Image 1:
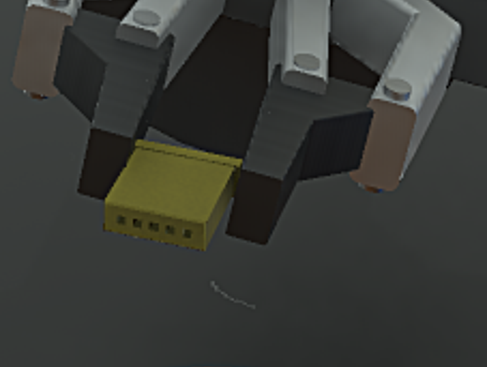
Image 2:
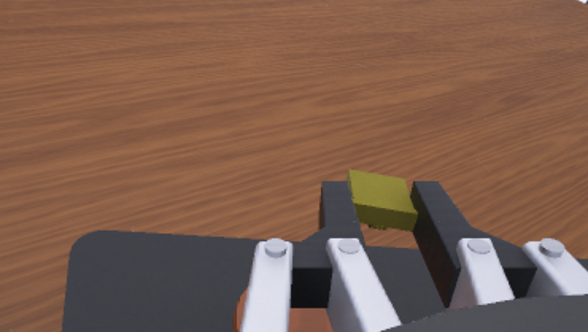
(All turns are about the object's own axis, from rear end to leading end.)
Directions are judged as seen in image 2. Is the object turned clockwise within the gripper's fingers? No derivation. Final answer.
Yes

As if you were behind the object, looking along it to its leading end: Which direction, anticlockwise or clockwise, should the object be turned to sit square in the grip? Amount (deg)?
8 deg anticlockwise

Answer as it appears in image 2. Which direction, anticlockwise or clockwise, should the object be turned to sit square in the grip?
Anticlockwise

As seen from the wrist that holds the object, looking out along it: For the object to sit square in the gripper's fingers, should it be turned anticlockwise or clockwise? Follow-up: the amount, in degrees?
8 deg anticlockwise
